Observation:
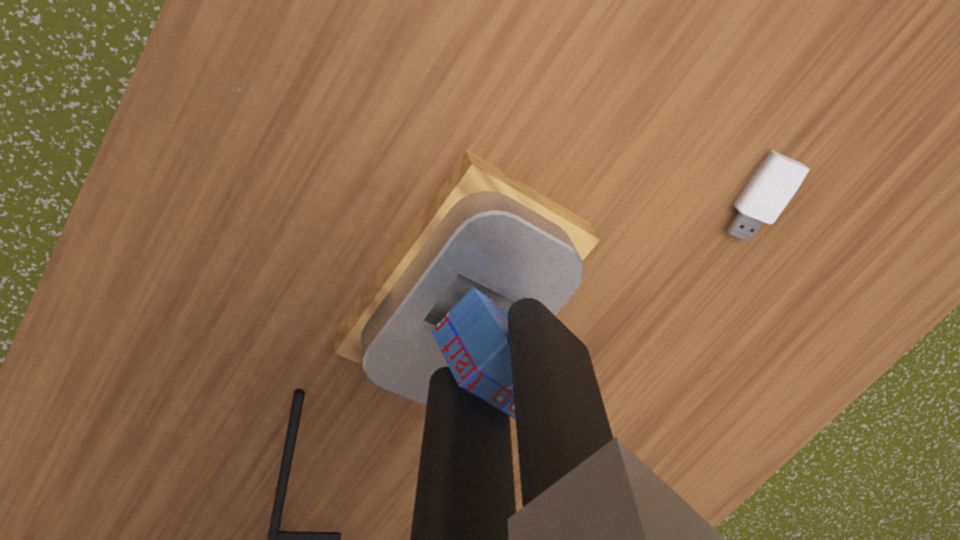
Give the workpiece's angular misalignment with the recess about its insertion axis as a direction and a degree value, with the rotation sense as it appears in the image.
clockwise 11 deg
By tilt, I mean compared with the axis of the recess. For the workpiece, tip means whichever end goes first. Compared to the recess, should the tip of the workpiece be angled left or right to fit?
Right.
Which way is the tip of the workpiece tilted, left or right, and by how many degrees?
Left, 10 degrees
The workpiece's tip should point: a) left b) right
b
